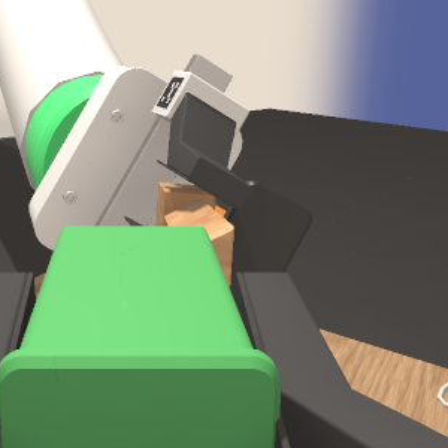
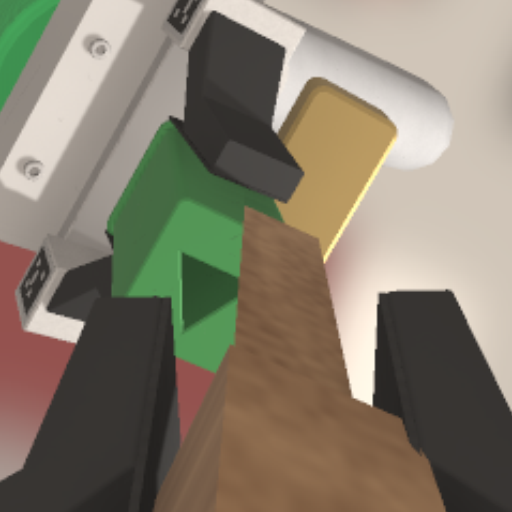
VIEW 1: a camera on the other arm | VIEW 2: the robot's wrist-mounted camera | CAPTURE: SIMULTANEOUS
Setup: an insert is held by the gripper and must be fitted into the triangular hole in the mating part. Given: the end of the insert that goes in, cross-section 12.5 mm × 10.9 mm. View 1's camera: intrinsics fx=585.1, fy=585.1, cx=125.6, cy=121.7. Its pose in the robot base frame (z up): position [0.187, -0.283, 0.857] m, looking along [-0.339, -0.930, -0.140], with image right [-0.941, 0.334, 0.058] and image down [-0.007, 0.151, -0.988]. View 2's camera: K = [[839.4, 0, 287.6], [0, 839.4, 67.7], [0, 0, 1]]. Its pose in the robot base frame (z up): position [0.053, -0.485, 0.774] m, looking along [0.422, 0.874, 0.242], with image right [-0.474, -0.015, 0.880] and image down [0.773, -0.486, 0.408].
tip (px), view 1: (215, 256)
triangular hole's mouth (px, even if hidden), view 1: (133, 289)
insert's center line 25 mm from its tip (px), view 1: (200, 236)
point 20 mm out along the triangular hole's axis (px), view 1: (132, 249)
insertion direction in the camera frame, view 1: [0.00, 0.15, -0.99]
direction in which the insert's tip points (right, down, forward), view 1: [-0.01, -0.03, -1.00]
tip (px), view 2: (271, 242)
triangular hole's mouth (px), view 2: (206, 290)
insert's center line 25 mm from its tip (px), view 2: (274, 305)
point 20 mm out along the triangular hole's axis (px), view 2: (219, 351)
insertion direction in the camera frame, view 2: [-0.19, -0.20, 0.96]
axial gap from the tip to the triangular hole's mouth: 14.3 mm
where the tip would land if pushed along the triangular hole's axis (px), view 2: (257, 208)
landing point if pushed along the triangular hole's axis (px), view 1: (226, 285)
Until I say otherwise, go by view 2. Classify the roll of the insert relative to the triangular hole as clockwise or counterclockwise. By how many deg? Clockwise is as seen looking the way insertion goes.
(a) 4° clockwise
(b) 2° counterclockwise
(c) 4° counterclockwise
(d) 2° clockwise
c
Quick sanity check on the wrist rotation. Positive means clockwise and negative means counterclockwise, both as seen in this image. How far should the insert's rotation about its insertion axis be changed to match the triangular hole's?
4°
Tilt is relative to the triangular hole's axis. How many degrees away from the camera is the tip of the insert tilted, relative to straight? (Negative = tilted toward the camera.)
8°
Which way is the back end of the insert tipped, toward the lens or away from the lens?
Toward the lens
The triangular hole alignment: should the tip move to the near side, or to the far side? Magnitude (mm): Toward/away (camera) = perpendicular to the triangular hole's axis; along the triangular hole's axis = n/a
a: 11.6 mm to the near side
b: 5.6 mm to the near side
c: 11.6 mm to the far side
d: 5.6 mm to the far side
c
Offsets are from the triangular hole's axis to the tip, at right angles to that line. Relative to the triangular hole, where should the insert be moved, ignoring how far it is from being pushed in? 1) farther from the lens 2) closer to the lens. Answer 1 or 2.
1
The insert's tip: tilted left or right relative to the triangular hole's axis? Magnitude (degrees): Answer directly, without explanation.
7° right
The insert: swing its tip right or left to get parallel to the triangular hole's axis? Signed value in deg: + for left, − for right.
7
